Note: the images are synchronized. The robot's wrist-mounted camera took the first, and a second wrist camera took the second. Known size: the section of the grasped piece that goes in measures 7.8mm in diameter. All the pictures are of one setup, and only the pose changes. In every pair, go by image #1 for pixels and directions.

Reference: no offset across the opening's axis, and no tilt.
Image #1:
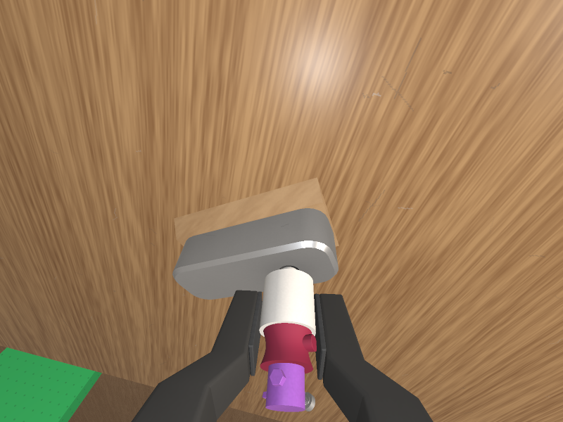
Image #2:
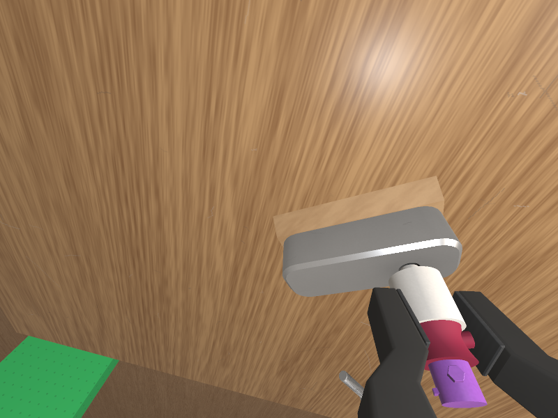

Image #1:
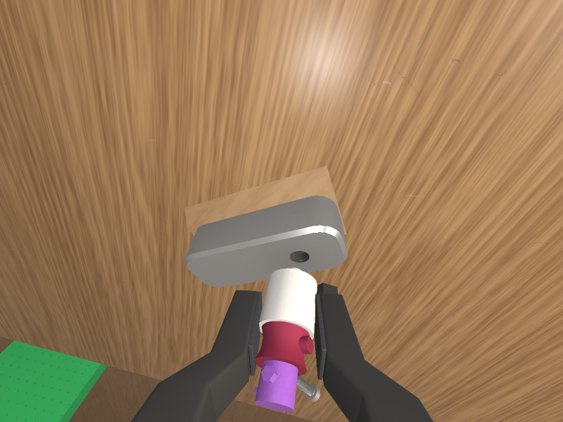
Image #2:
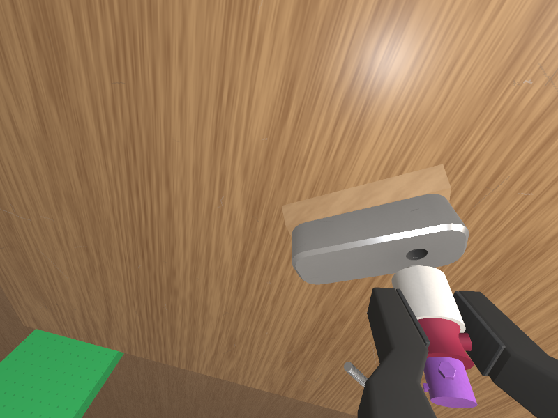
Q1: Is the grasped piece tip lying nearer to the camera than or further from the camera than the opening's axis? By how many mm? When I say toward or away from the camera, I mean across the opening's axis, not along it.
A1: 2.6 mm further

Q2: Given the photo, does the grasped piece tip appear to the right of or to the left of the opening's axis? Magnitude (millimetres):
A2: 2.2 mm left

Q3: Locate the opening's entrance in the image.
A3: (299, 257)

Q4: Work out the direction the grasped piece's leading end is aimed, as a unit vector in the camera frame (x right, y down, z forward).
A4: [0.17, -0.66, 0.73]

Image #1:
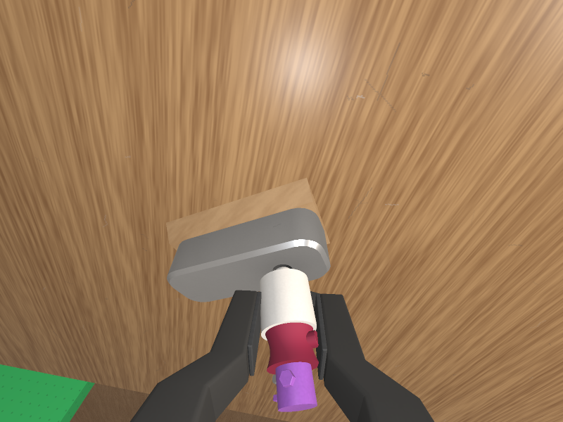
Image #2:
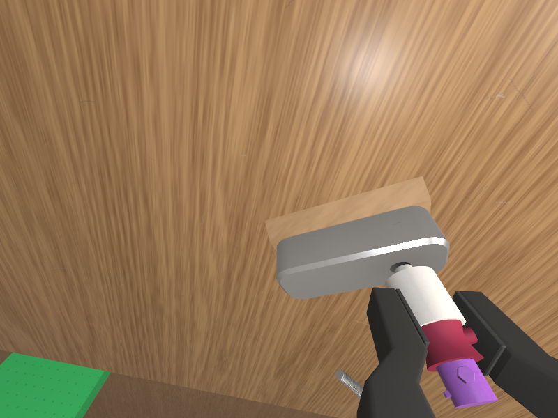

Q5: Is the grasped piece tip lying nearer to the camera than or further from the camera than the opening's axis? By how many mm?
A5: 1.8 mm nearer

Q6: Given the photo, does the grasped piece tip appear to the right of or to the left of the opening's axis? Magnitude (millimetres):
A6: 0.1 mm left

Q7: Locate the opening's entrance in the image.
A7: (282, 270)

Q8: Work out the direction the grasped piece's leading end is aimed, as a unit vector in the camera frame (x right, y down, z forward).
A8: [-0.09, -0.68, 0.72]

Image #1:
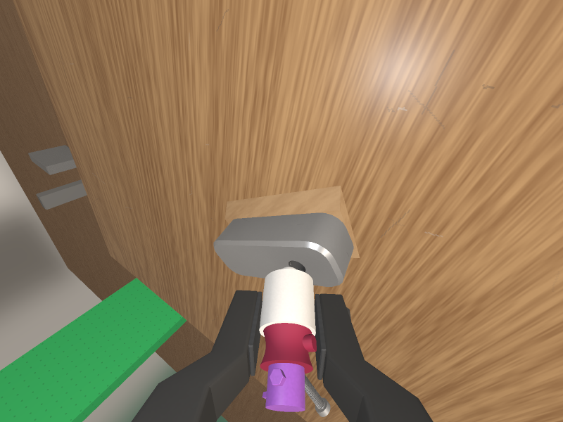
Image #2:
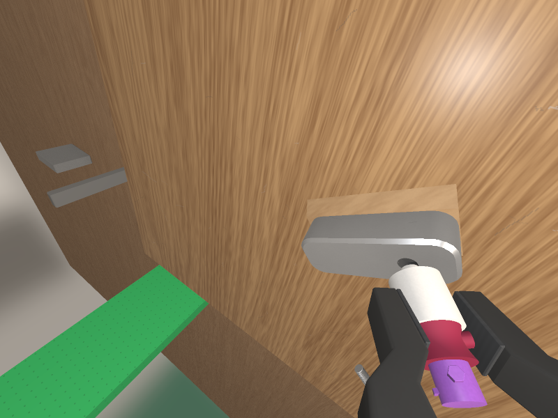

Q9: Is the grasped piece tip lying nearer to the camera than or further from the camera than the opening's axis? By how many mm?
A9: 6.3 mm nearer

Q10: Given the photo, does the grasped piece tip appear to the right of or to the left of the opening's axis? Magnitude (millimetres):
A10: 2.2 mm left

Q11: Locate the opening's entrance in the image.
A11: (296, 266)

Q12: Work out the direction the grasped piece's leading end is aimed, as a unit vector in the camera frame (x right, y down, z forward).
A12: [0.05, -0.69, 0.72]

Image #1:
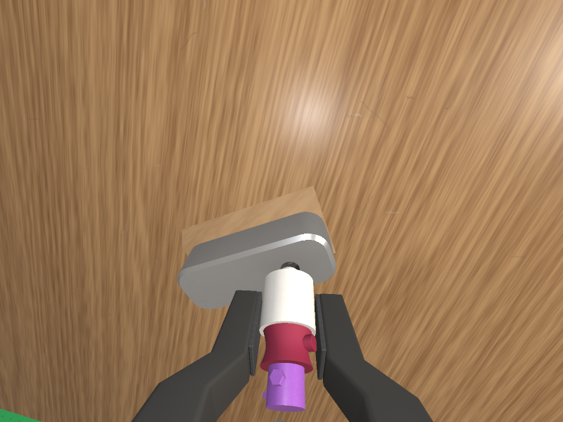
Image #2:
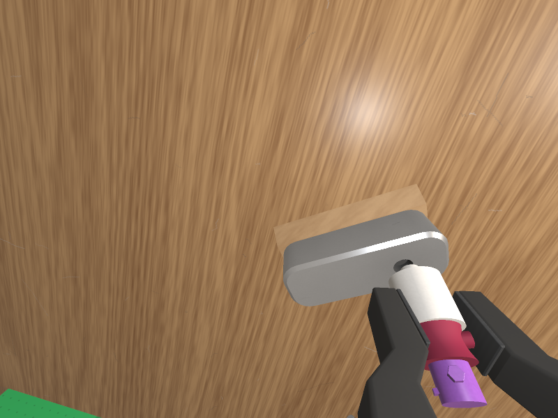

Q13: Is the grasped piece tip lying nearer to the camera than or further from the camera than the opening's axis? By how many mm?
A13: 3.7 mm nearer

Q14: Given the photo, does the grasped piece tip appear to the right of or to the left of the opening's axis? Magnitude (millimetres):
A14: 0.4 mm left

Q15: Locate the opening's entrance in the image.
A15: (290, 269)

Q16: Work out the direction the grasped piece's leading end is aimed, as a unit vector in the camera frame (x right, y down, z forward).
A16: [0.05, -0.69, 0.72]

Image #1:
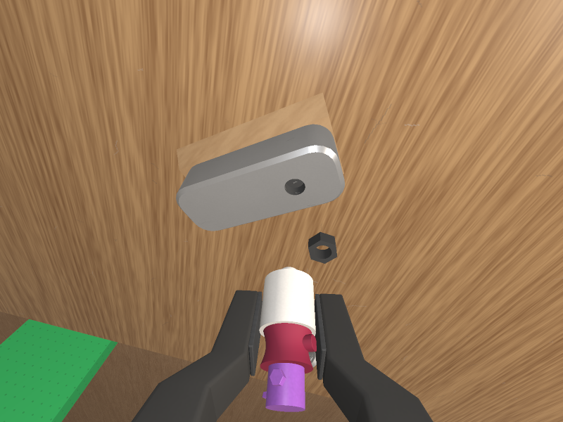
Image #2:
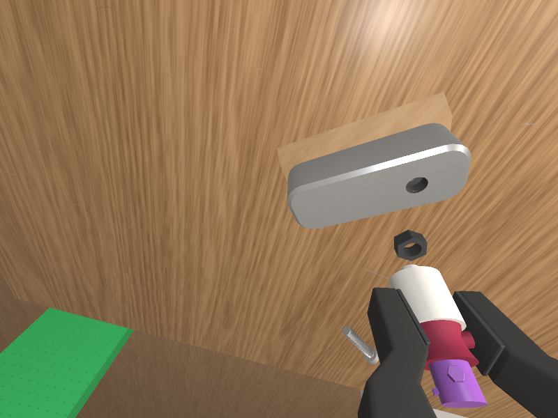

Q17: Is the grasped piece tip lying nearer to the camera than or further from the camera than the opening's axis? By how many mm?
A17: 28.0 mm further

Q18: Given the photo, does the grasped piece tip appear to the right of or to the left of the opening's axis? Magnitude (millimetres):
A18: 2.1 mm left

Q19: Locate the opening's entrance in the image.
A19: (294, 187)

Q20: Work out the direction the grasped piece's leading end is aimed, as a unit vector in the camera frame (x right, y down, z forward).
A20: [0.05, -0.69, 0.72]
